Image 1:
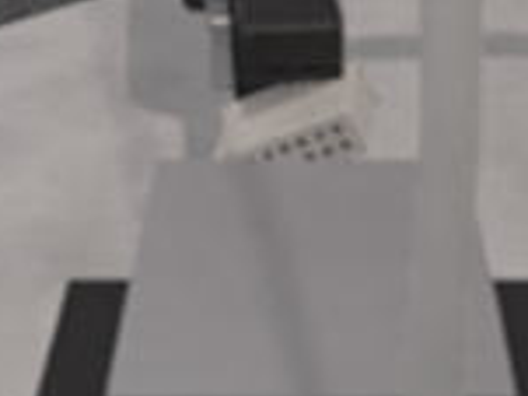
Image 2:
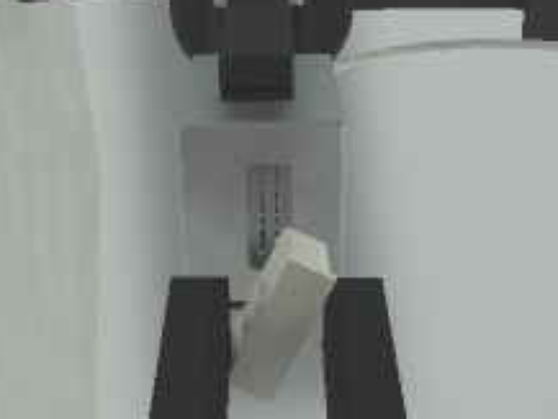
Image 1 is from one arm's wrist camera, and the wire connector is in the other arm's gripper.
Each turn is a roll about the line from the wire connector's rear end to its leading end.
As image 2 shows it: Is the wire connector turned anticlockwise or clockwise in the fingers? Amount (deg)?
26.4° clockwise
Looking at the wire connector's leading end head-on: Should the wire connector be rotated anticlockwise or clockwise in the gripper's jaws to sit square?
Clockwise
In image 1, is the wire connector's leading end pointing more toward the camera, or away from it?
Toward
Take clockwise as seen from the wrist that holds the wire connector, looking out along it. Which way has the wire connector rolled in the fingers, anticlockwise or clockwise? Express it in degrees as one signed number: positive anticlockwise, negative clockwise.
-26.4
